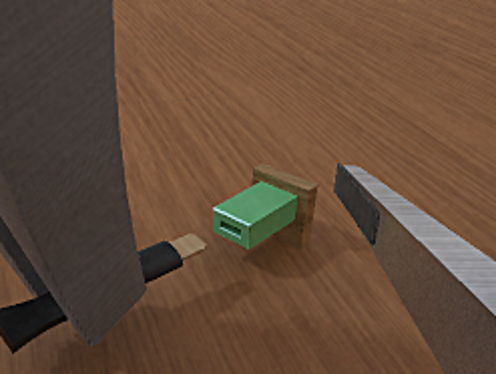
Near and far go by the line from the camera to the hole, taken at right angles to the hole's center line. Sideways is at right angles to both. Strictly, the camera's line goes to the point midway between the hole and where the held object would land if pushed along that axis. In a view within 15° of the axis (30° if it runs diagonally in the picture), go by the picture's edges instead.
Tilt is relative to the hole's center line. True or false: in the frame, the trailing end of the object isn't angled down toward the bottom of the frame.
True
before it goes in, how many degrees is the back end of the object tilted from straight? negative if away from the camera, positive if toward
-5°
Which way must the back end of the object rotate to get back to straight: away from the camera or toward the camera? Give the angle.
Toward the camera, 5°
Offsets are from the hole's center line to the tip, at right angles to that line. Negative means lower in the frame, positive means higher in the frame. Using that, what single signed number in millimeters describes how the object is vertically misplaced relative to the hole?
+1.2 mm
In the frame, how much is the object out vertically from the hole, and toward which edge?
1.2 mm, toward the top edge
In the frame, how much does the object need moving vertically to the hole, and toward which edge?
1.2 mm, toward the bottom edge
